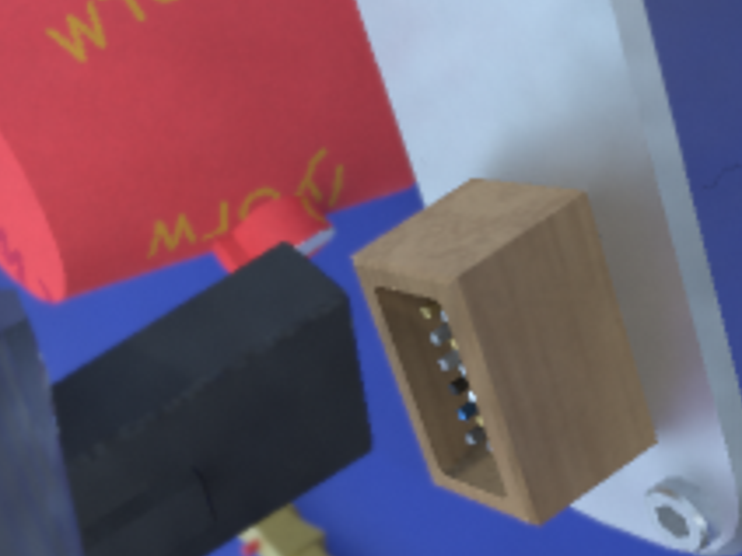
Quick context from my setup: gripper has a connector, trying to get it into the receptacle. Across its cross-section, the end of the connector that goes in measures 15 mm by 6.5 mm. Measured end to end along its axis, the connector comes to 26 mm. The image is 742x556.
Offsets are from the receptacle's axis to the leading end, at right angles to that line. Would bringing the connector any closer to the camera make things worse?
Yes
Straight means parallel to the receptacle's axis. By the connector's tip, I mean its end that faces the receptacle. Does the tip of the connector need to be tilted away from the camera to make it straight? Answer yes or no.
yes
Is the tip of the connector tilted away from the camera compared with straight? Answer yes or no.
no
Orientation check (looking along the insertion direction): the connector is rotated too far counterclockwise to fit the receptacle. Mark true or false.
False
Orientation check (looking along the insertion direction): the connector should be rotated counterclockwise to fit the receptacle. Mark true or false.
True
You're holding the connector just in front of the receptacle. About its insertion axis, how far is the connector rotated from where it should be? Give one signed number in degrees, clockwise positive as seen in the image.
+24°
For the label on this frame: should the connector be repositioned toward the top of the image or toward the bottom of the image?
Bottom
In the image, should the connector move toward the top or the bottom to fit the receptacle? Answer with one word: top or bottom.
bottom
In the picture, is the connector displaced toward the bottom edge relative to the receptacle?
No
